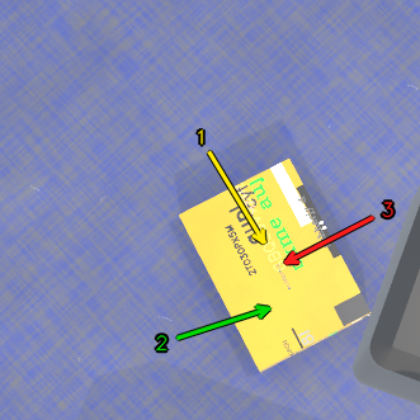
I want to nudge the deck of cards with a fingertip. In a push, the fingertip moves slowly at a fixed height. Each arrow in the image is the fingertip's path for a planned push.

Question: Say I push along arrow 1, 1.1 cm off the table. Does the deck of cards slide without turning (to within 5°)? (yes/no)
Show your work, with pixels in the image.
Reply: The push goes from [209, 152] to [263, 241].
In the image, it goes mostly down.
The center of mass is at [274, 265].
The push's line passes through the center of mass.
Pushing down, through the center of mass, slides it with almost no turn.
Answer: yes
